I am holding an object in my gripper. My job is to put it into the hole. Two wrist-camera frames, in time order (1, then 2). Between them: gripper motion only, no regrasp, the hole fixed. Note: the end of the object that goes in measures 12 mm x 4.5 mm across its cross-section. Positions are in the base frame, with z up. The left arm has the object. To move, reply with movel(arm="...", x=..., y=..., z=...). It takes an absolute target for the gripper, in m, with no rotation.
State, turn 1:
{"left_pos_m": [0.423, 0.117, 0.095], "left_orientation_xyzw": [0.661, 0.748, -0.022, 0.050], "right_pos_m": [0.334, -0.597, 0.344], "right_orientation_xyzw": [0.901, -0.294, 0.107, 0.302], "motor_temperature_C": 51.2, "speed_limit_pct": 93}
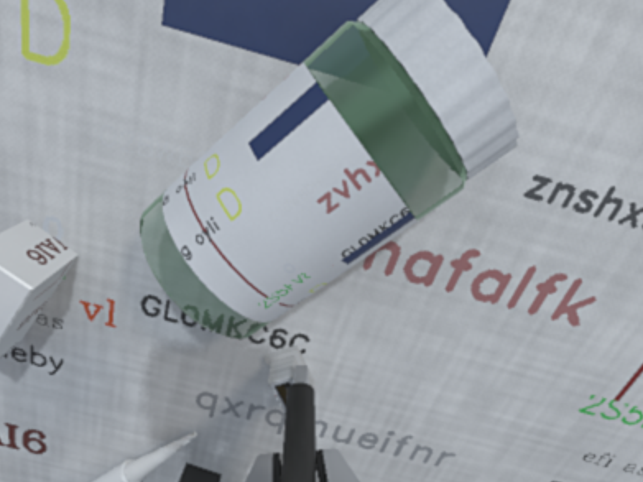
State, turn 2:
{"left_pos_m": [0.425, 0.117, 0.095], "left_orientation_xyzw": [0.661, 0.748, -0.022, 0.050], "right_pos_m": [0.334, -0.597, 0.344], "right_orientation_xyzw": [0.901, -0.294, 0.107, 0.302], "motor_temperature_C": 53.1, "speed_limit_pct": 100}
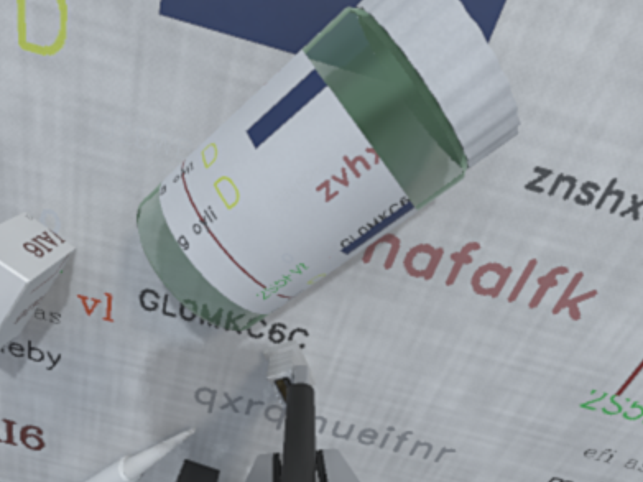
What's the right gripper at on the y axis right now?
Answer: -0.597

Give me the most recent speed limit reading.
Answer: 100%

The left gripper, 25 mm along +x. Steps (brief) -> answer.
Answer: Now at [0.425, 0.117, 0.095]
Move by [0.025, 0.000, 0.000]
x: 0.425 + 0.025 = 0.450
y: 0.117 + 0.000 = 0.117
z: 0.095 + 0.000 = 0.095
Final answer: movel(arm="left", x=0.450, y=0.117, z=0.095)

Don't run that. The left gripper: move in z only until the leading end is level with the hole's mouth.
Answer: movel(arm="left", x=0.425, y=0.117, z=0.093)
